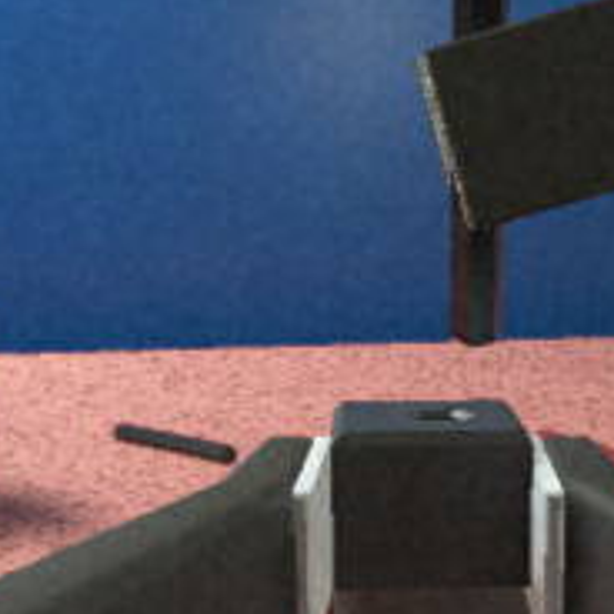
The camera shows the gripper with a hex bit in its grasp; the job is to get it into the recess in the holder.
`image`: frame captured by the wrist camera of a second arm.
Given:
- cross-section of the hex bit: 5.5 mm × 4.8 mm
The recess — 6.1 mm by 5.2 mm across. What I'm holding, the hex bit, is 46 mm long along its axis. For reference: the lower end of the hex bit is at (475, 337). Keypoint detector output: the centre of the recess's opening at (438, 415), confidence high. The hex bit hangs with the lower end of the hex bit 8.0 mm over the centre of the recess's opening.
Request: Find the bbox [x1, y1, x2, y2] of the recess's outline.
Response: [411, 410, 465, 419]
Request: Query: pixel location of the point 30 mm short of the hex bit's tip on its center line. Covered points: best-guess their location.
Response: (480, 48)
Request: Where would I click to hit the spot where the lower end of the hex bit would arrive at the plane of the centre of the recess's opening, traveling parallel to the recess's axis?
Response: (474, 414)
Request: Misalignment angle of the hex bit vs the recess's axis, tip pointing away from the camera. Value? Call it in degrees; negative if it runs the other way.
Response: +19
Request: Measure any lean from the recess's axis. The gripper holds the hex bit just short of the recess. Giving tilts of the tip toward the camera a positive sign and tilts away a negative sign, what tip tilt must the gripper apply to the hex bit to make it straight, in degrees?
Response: +19°
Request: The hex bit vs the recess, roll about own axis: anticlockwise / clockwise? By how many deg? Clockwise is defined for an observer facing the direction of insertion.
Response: Can't tell exactly from this view: probably between 3° clockwise and 27° anticlockwise. A closer look or another angle would help.
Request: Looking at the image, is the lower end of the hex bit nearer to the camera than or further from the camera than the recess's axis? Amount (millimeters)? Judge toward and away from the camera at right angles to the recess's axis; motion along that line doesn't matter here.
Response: Further, 0.5 mm
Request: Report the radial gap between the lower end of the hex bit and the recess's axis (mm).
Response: 3.9 mm
